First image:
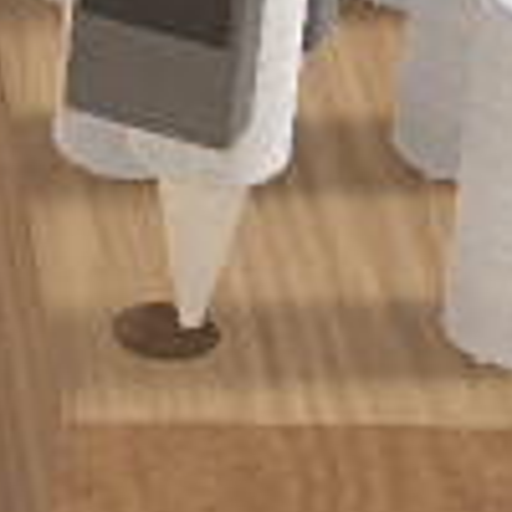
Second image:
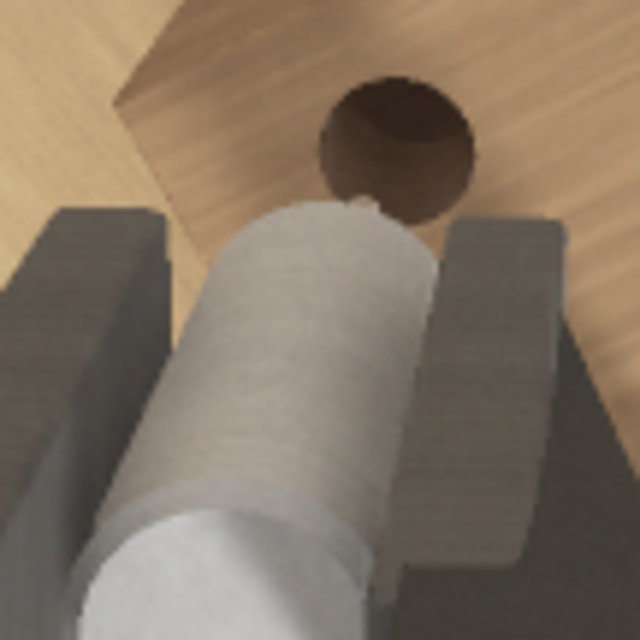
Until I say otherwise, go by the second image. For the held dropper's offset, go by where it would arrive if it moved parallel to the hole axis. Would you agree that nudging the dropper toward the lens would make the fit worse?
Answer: No
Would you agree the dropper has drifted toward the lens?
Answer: No
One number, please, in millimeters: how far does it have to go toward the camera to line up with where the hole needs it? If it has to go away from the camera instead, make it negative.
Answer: +3.3 mm
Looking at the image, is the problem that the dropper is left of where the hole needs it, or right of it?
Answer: It's left of it.
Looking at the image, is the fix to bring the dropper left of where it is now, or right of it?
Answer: The fix is to bring it right.
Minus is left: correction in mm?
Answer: 0.9 mm
